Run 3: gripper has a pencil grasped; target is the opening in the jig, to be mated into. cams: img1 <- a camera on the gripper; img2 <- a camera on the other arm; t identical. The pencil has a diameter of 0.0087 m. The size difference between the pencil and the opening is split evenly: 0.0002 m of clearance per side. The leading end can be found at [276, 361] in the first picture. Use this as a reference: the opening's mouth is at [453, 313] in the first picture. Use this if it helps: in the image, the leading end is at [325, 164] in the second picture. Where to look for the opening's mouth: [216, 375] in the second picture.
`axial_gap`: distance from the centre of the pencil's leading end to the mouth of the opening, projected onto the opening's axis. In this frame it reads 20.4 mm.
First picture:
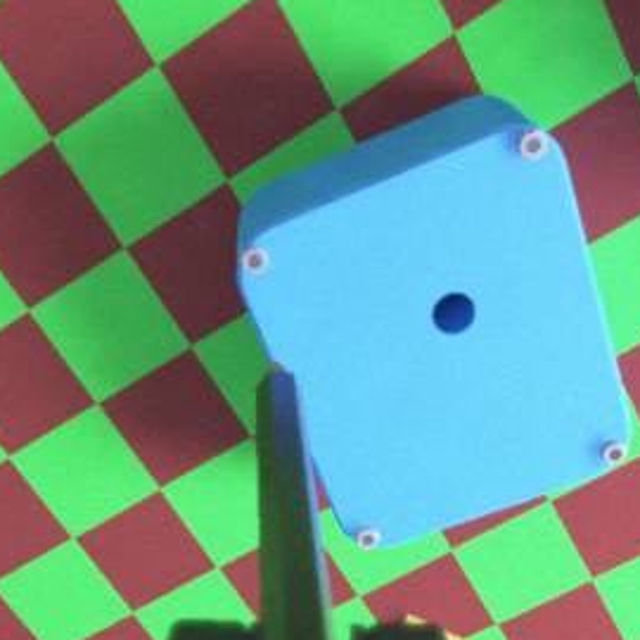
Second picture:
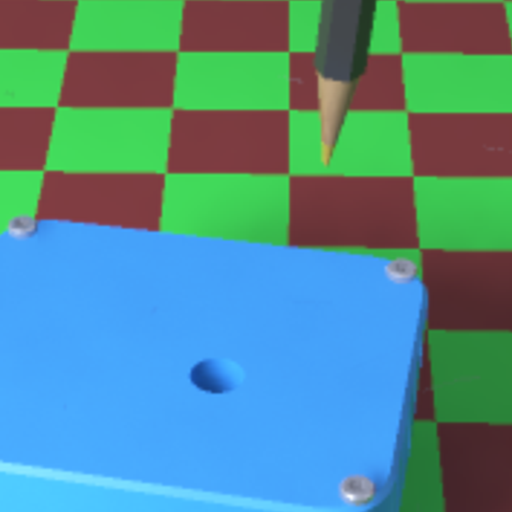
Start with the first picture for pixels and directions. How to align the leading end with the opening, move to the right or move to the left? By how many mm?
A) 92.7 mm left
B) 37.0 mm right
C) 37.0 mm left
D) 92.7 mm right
B

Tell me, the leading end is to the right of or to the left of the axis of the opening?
left

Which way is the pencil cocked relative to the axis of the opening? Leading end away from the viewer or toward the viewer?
away

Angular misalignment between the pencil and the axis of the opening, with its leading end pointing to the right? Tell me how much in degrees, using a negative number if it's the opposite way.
-1.4
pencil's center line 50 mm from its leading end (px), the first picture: [283, 453]
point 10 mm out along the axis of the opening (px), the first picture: [461, 329]
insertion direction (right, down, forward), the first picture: [0.03, -0.52, 0.86]
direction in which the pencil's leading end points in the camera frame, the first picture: [0.02, -0.45, 0.89]
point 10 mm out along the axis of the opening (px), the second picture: [217, 328]
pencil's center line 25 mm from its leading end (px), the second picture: [344, 36]
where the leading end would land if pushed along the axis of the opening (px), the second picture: [319, 260]
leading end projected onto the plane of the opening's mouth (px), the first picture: [274, 326]

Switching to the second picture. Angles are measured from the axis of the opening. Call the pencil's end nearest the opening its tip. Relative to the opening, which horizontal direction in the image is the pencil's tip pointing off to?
Left
